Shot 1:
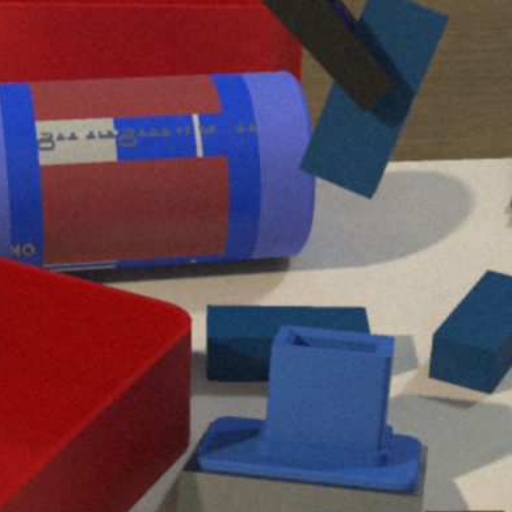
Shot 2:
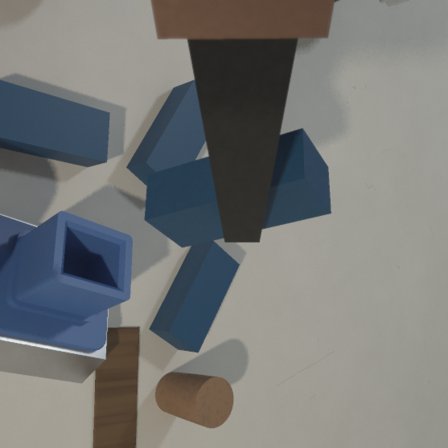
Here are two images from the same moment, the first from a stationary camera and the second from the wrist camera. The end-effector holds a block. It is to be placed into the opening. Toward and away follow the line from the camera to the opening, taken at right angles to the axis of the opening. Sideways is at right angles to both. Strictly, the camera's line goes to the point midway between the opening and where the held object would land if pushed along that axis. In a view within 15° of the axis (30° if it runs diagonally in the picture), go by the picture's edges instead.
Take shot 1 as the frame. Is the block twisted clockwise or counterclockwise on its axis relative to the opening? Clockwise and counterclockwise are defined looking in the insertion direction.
Clockwise
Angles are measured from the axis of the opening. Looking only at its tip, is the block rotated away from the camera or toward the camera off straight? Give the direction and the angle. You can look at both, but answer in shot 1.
Away from the camera, 2°
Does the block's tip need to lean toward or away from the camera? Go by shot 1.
It needs to lean toward the camera.
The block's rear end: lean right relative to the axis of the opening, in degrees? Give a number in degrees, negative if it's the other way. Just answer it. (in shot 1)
17
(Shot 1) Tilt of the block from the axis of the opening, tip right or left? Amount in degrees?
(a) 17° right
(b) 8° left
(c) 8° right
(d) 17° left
d
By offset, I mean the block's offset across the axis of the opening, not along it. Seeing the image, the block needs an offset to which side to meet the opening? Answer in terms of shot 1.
The right
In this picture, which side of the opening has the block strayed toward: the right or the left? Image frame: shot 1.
It has strayed toward the left.
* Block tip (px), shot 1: (337, 180)
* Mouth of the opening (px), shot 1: (334, 340)
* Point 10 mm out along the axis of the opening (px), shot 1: (337, 306)
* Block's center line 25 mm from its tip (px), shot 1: (372, 95)
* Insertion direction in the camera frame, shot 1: [-0.08, 0.96, 0.26]
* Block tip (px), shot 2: (165, 212)
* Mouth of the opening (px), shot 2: (95, 256)
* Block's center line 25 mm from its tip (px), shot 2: (234, 194)
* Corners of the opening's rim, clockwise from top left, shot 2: (69, 225), (122, 243), (120, 286), (65, 271)
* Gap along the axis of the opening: 45.2 mm
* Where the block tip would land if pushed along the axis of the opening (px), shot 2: (87, 255)
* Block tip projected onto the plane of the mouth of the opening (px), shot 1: (323, 339)
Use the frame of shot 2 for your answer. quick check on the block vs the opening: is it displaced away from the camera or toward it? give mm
toward the camera, 2.6 mm
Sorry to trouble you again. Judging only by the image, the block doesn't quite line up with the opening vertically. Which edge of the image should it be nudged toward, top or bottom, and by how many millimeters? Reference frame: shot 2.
Bottom, 1.9 mm
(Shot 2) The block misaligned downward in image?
No
